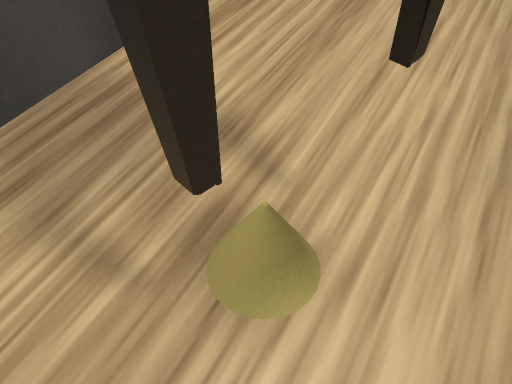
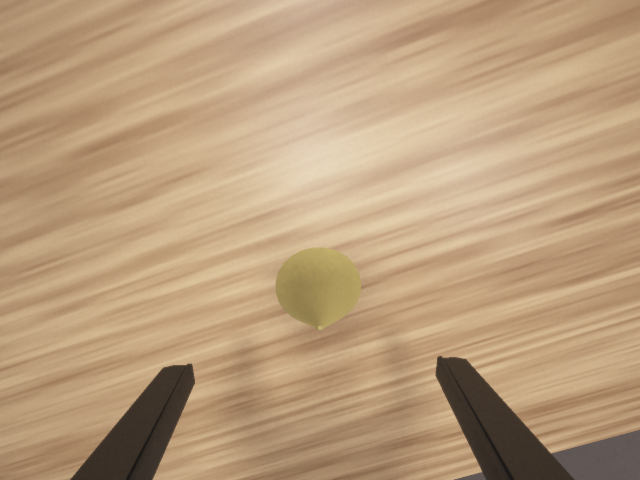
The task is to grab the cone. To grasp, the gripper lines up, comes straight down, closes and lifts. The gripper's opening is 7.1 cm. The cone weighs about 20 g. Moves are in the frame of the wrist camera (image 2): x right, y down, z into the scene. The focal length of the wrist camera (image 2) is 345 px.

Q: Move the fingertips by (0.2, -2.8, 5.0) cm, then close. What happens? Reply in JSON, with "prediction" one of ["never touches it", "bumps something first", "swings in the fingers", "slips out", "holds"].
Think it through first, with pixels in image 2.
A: Open fingertips: (240, 265) and (401, 261)
Their height above the table: 2.8 cm
Way in: clear.
Between the pads: nothing. They close 1.6 cm to the side of it.
Answer: {"prediction": "never touches it"}
